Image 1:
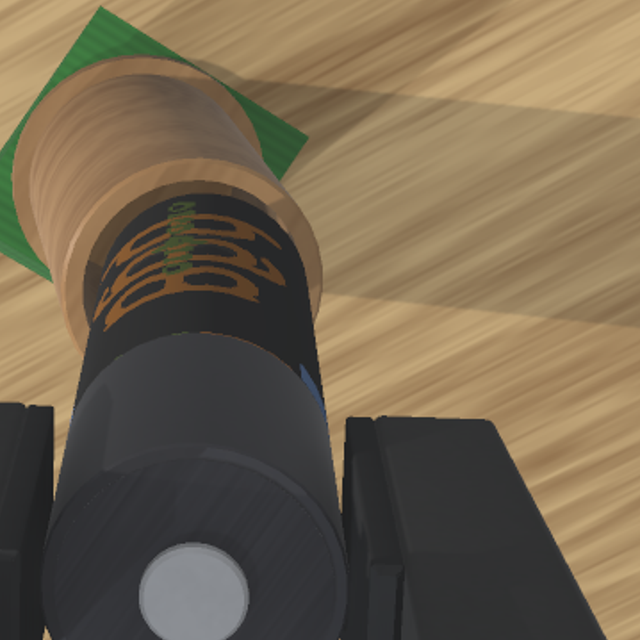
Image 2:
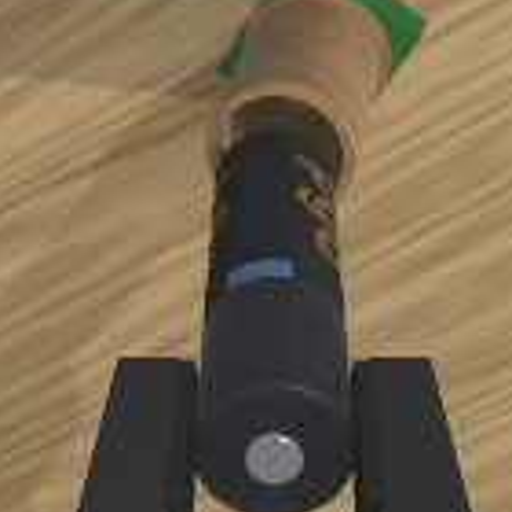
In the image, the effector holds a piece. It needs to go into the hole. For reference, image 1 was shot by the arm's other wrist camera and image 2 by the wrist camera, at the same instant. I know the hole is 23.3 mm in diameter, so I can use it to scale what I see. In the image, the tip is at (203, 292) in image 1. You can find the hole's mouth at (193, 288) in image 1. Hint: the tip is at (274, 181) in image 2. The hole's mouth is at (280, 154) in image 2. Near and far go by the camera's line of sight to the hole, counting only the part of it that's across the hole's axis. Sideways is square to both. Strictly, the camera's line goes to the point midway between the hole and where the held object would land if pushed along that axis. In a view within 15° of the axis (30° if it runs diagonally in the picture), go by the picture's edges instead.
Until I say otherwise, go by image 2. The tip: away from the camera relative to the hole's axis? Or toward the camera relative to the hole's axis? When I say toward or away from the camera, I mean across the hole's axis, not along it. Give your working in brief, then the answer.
Image 2: tip at (274, 181), hole at (280, 154)
Image 1: tip at (203, 292), hole at (193, 288)
Let g be the gap along the axis, d the offset away from image 2's camera, and s the offset to the right in image 2
s ≈ 0.6 mm
In image 2 it looks 4.7 mm out along the axis: 0.48 g + 0.88 d = 4.7
In image 1 it looks 0.9 mm out along the axis: 0.34 g - 0.67 d - 0.66 s = 0.9
Solving: g = 6.9 mm, d = 1.6 mm
So: away
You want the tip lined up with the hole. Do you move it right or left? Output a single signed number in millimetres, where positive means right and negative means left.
-0.6
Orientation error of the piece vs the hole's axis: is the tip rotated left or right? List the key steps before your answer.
Tip at (274, 181)
50 mm back along its center line: (274, 357)
If it were straight, that would be at (215, 349)
The difference has a component of 58.6 px right
At about 7.08 px/mm, that's 58.6 / 7.08 = 8.3 mm
Its rear end leans asin(8.3 / 50) = 10° that way, so its tip points left
So: left
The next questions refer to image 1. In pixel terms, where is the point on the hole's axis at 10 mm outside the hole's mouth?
(208, 318)
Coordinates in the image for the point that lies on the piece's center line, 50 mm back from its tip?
(197, 479)
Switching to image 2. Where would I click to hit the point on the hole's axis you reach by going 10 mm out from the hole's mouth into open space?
(270, 181)
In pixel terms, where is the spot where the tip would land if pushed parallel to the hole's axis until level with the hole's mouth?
(280, 163)
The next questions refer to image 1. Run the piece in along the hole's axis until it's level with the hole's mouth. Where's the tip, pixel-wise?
(193, 272)
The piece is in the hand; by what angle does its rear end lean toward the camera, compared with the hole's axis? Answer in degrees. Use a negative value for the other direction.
5
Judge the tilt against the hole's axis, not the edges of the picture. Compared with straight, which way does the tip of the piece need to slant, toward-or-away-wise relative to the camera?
Toward the camera
